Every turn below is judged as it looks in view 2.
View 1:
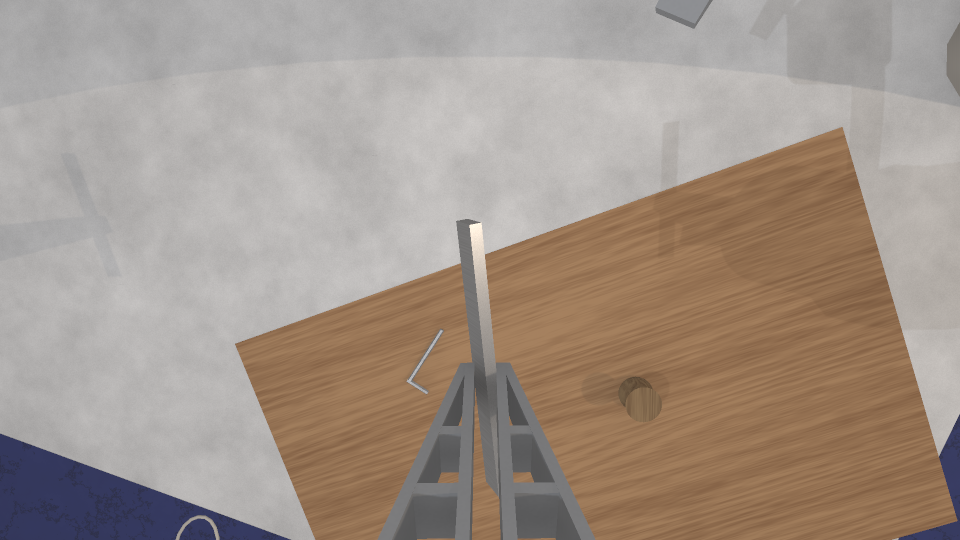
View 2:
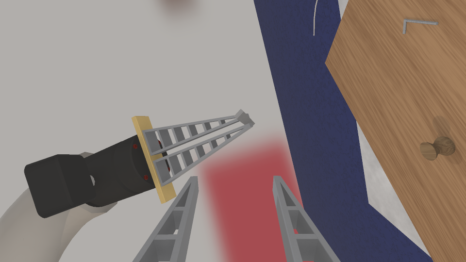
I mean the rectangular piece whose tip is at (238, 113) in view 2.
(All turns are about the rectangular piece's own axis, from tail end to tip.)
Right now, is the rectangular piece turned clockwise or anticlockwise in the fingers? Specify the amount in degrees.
26.7 degrees anticlockwise
